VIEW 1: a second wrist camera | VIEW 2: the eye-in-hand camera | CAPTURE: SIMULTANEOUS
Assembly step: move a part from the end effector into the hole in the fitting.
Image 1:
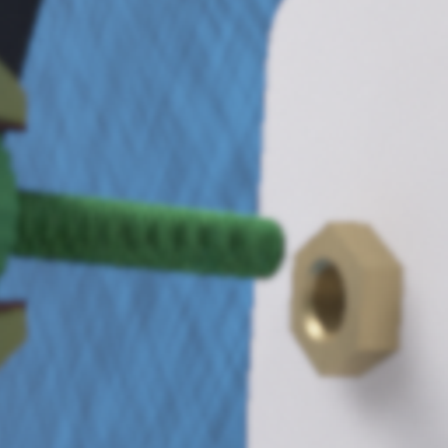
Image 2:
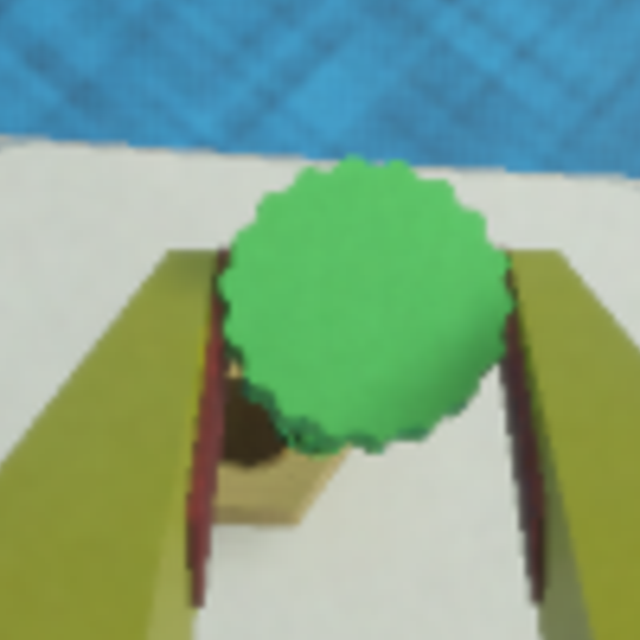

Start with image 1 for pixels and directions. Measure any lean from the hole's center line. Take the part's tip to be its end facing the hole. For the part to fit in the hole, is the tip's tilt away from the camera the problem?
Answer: Yes
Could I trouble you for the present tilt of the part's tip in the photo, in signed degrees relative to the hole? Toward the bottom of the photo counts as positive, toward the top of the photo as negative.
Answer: +3°
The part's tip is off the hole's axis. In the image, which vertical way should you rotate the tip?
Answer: Up
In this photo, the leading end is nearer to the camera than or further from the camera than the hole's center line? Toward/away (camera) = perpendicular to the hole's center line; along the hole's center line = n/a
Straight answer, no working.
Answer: nearer
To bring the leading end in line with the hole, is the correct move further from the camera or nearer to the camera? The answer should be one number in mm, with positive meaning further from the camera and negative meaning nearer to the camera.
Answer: 3.1
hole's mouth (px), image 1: (323, 299)
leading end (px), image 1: (268, 249)
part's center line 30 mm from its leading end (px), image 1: (50, 226)
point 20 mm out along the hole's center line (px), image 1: (176, 297)
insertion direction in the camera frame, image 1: [0.95, 0.03, 0.30]
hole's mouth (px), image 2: (247, 417)
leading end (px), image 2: (315, 413)
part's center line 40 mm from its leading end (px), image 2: (360, 312)
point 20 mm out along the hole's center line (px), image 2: (242, 336)
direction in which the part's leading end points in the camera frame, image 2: [-0.12, 0.44, 0.89]
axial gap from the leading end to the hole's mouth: 9.4 mm
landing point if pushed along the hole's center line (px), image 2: (314, 448)
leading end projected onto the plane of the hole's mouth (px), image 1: (337, 251)
